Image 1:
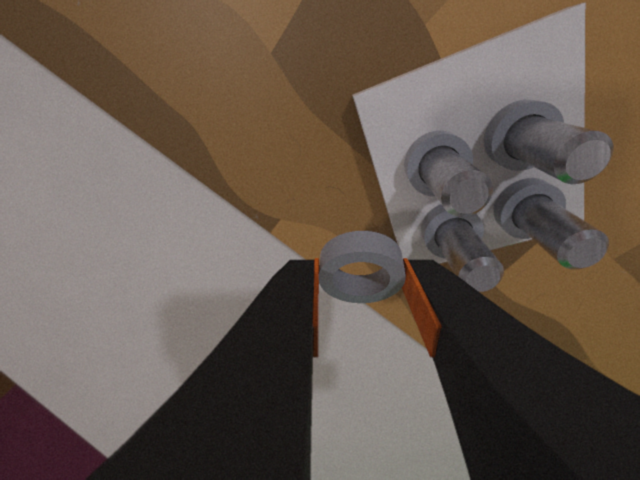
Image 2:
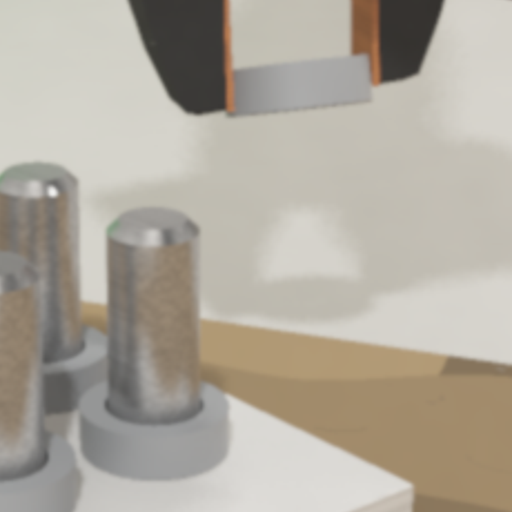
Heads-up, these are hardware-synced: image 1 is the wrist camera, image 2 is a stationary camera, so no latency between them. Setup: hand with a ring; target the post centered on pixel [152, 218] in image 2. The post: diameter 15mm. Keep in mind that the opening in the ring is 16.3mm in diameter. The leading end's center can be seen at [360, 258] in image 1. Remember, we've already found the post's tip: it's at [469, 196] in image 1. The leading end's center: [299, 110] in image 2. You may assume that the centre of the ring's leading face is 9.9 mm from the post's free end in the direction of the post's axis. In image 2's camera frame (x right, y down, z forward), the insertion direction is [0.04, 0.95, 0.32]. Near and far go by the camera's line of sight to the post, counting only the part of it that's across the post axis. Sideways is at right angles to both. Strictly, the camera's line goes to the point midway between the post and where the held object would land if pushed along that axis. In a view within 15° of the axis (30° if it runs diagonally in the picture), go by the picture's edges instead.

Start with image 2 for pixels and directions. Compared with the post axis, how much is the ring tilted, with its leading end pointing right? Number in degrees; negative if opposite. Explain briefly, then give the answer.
Leading end at [299, 110]
10 mm back along its center line: [292, 51]
If it were straight, that would be at [300, 52]
The difference has a component of 6.8 px left
At about 6.06 px/mm, that's 6.8 / 6.06 = 1.1 mm
Its back end leans asin(1.1 / 10) = 6° that way, so its leading end points right
=> 6
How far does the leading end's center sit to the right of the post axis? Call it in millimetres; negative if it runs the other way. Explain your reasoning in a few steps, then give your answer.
Leading end at [299, 110], post at [152, 218]
Gap along the axis ≈ 9.9 mm
Pushed straight on, it lands at [298, 166]
Its miss has a component of 144.8 px right
Scale that way ≈ 6.15 px/mm
Offset = 144.8 / 6.15 = 23.5 mm
=> 23.5
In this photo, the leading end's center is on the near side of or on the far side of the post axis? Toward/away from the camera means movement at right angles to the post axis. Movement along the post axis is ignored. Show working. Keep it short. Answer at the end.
Image 2: leading end at [299, 110], post at [152, 218]
Image 1: leading end at [360, 258], post at [469, 196]
Let g be the gap along the axis, d the offset away from image 2's camera, and s the offset to the right in image 2
s ≈ 23.6 mm
In image 2 it looks 18.1 mm out along the axis: 0.94 g + 0.33 d - 0.01 s = 18.1
In image 1 it looks -33.6 mm across the axis (right is positive): -0.94 d - 0.34 s = -33.6
Solving: g = 10.0 mm, d = 27.2 mm
=> Far side
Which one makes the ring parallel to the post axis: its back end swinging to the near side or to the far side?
Near side
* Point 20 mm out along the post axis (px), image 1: [498, 226]
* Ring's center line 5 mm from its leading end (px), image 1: [360, 272]
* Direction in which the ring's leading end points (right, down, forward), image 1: [0.06, -0.73, 0.68]
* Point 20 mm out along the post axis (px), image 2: [151, 97]
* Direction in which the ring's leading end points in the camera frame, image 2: [0.11, 0.99, 0.02]
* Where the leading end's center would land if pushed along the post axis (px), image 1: [358, 242]
